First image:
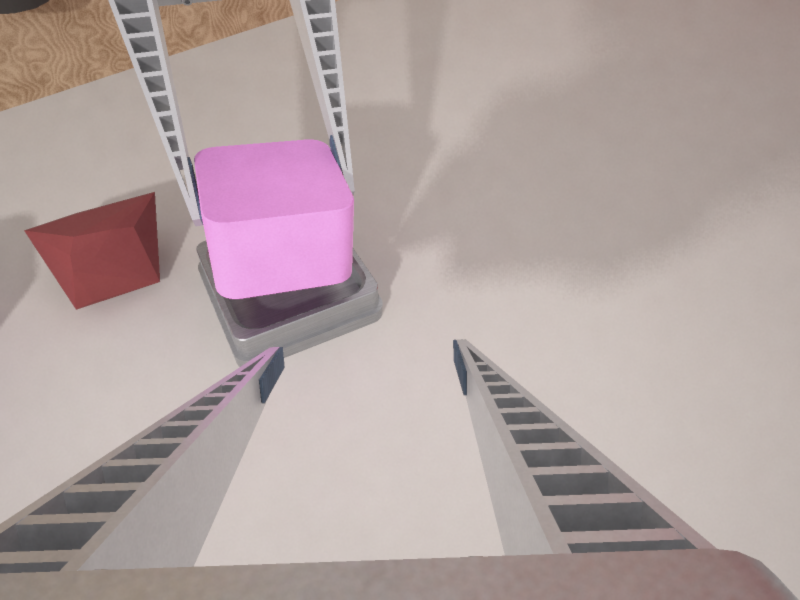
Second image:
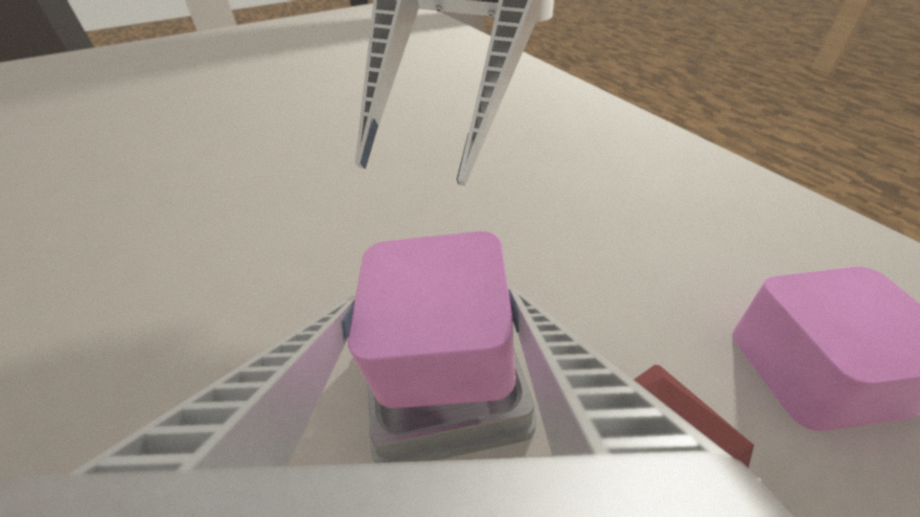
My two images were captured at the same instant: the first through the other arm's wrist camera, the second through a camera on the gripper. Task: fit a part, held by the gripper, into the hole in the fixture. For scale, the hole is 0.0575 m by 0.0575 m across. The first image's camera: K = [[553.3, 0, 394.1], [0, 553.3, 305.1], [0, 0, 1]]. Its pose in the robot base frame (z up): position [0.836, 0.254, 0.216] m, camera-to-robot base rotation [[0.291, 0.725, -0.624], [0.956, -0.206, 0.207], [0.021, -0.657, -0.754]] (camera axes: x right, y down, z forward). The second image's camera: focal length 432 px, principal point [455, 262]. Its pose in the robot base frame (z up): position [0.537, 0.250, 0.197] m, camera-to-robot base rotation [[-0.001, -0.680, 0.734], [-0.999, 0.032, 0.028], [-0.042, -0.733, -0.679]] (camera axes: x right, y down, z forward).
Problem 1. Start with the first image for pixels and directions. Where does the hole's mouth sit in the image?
[284, 265]
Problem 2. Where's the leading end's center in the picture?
[277, 250]
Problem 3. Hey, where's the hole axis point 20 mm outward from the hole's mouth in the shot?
[278, 232]
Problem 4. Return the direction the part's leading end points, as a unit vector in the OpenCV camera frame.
[-0.08, 0.72, 0.69]
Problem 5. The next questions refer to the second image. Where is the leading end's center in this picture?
[444, 342]
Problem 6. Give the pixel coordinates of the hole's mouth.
[441, 359]
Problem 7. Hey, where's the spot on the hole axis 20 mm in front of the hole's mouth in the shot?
[438, 331]
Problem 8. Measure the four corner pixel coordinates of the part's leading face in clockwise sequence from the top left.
[385, 297], [503, 285], [518, 399], [372, 410]
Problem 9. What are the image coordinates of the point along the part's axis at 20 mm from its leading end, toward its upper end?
[437, 314]
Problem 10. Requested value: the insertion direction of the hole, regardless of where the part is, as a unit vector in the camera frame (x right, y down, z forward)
[0.04, 0.73, 0.68]
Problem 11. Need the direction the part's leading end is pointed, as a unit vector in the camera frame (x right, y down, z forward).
[0.12, 0.68, 0.73]
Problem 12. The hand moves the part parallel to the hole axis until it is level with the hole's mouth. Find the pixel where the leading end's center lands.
[445, 357]
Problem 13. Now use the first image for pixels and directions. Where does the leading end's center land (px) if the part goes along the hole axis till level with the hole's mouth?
[281, 268]
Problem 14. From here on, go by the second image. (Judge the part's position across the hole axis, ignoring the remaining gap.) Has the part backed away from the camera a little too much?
Yes
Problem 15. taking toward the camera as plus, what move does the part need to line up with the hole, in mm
+0.9 mm
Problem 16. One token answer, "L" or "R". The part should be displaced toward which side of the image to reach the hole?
L
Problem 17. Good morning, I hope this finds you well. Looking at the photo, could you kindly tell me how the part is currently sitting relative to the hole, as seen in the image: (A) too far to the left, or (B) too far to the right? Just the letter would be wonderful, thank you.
B
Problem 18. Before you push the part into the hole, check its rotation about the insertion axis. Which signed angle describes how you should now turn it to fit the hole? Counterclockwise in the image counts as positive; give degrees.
+10°
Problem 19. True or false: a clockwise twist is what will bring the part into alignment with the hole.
False
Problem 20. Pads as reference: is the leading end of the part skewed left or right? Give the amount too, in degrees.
5° right
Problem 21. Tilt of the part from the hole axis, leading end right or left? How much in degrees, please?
5° right
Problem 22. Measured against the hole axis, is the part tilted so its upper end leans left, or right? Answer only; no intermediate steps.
left
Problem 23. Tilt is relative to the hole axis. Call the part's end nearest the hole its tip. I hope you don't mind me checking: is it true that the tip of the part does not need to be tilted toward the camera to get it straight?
No
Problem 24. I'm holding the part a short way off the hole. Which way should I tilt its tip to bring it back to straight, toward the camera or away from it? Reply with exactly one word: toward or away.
toward
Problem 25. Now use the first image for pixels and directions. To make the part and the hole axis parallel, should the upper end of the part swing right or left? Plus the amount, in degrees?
4° left
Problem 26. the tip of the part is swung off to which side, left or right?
left
